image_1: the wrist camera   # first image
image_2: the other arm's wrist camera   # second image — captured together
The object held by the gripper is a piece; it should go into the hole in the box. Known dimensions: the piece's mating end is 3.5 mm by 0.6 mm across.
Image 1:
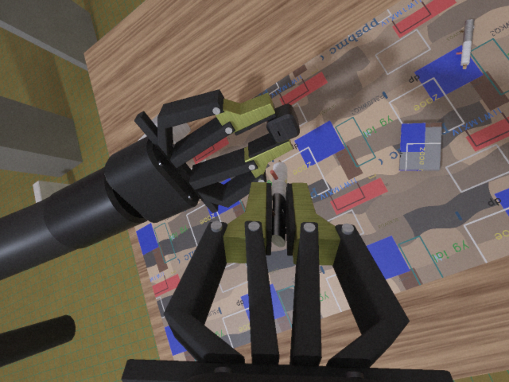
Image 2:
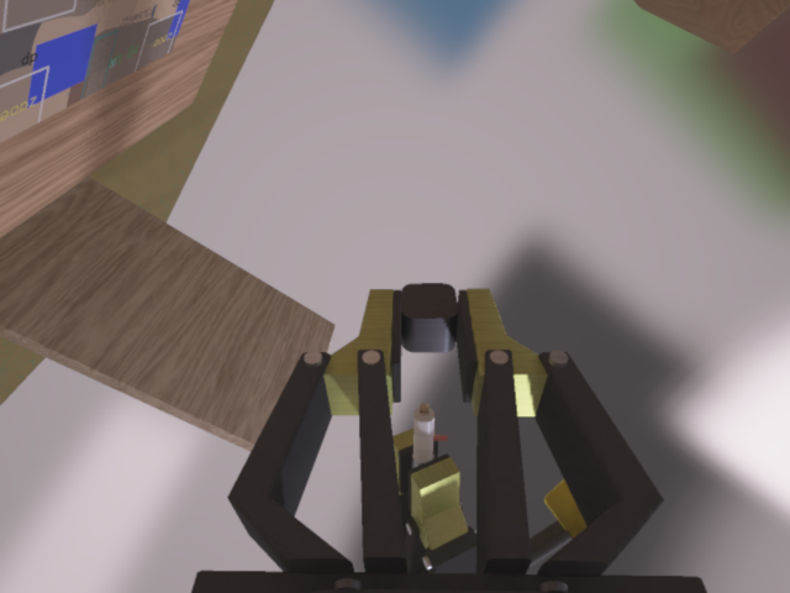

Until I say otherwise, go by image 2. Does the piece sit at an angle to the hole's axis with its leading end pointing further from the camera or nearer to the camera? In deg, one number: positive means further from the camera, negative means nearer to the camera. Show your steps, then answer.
Leading end at (424, 403)
30 mm back along its center line: (423, 455)
If it were straight, that would be at (423, 451)
The difference has a component of 3.3 px nearer to the camera
At about 2.11 px/mm, that's 3.3 / 2.11 = 1.6 mm
Its back end leans asin(1.6 / 30) = 3° that way, so its leading end points further from the camera
Answer: 3
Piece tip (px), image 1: (280, 161)
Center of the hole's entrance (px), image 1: (279, 133)
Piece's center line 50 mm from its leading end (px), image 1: (278, 229)
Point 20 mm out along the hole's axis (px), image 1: (280, 151)
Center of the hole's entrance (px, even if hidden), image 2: (425, 343)
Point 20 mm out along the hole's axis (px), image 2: (424, 385)
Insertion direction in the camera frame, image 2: [-0.02, -0.81, -0.59]
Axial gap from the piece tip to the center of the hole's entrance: 29.9 mm
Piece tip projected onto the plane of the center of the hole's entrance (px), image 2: (426, 343)
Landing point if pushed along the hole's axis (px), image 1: (279, 133)
